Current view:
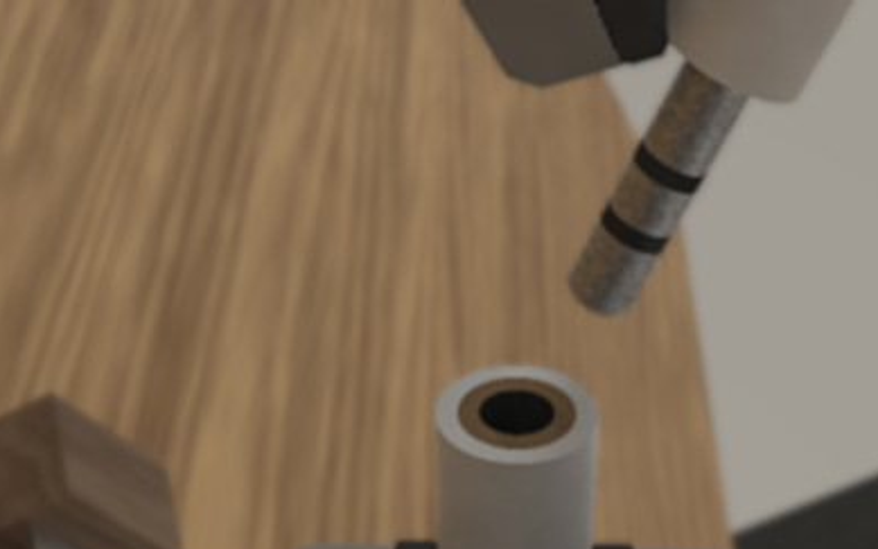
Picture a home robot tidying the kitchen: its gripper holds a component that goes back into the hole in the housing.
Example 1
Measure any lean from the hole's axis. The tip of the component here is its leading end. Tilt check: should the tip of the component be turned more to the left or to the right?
right
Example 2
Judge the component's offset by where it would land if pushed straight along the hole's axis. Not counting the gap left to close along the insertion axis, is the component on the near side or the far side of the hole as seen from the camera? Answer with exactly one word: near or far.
far
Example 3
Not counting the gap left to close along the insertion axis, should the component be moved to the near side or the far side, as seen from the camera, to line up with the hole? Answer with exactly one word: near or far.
near
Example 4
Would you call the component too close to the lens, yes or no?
No
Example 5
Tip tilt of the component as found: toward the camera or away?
As found, the tip is tilted 4° toward the camera.
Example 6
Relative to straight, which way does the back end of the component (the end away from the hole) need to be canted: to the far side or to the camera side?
Camera side
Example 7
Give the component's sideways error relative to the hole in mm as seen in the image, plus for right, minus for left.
+4 mm
